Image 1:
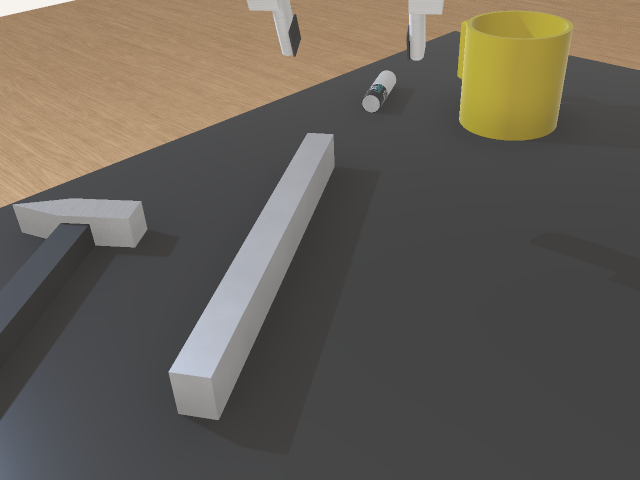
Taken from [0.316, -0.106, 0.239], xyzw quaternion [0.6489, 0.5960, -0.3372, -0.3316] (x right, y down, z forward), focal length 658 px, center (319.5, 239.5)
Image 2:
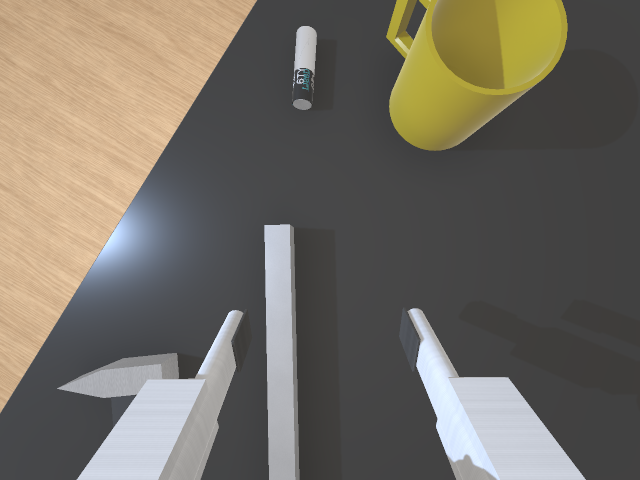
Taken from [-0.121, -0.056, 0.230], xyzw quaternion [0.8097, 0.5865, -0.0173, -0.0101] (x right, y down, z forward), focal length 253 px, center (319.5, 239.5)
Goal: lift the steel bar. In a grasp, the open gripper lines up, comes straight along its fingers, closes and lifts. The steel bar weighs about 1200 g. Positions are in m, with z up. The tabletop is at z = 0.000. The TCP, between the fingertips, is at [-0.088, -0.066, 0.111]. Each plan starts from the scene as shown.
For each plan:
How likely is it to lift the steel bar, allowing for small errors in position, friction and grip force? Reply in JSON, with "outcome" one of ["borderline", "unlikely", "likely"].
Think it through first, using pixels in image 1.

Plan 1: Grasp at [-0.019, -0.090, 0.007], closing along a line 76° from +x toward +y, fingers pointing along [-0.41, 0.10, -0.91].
Open fingertips: [274, 249] and [385, 257]
Their height above the table: 0.007 m
Way in: a finger hits the steel bar at [262, 238].
Answer: {"outcome": "unlikely"}

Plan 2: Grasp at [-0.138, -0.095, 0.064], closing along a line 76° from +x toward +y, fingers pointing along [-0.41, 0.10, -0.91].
Open fingertips: [259, 94] and [354, 96]
Their height above the table: 0.064 m
Way in: clear.
Between the pads: nothing. They close 0.036 m short of it.
Answer: {"outcome": "unlikely"}

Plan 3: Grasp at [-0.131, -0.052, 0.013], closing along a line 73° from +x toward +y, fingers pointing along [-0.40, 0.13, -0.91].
Open fingertips: [321, 155] and [412, 162]
Their height above the table: 0.013 m
Way in: a finger hits the steel bar at [315, 147].
Answer: {"outcome": "unlikely"}
